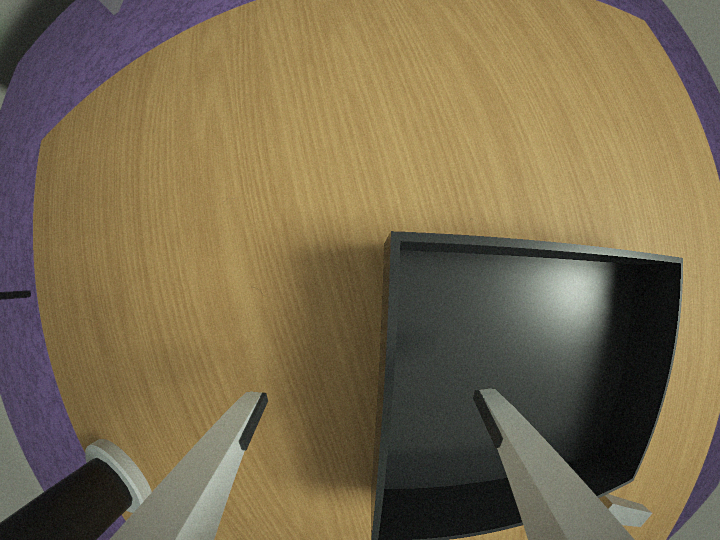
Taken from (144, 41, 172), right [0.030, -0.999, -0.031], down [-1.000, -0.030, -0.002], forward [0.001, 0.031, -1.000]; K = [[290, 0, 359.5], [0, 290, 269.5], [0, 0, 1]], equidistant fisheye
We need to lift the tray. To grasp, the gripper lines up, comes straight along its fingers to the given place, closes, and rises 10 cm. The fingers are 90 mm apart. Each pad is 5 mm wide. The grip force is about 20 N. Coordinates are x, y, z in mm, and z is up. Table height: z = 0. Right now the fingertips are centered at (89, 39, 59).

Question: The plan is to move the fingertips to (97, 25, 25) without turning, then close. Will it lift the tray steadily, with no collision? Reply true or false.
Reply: true

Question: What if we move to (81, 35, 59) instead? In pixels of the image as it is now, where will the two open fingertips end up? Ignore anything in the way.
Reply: (277, 413) and (479, 409)

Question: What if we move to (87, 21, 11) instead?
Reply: (322, 370) and (473, 364)

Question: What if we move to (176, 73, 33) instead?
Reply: (227, 210) and (398, 201)

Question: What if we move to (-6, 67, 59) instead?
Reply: (240, 522) and (393, 536)

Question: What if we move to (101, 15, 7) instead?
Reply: (335, 346) and (483, 340)

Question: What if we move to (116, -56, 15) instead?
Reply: (459, 326) and (579, 315)

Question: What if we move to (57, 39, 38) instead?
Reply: (284, 432) and (452, 431)
